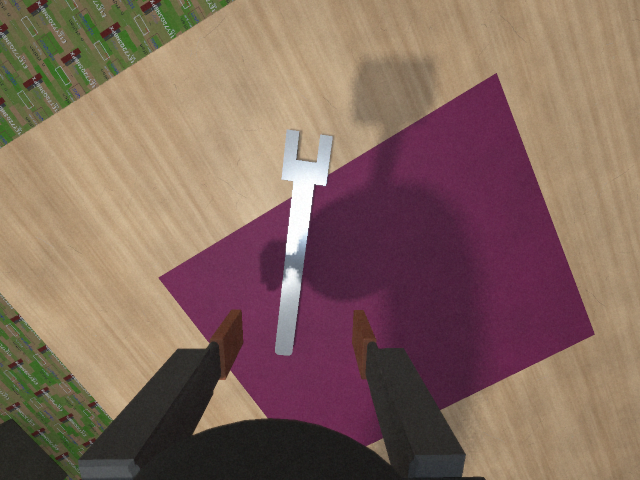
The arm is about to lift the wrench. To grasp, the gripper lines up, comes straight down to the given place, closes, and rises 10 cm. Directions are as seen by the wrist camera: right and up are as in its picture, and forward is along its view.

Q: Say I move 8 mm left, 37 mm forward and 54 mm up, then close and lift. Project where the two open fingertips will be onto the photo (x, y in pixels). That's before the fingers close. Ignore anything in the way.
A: [248, 244] and [336, 245]

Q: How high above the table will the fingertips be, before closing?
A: 14 mm

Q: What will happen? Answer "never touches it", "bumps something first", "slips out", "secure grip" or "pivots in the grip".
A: never touches it

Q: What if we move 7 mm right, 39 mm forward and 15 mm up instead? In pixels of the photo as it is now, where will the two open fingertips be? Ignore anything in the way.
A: [267, 290] and [354, 290]

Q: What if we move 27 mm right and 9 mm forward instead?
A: [285, 321] and [388, 321]

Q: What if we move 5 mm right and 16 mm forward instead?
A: [256, 318] and [355, 318]

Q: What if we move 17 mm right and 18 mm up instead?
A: [269, 299] and [378, 300]
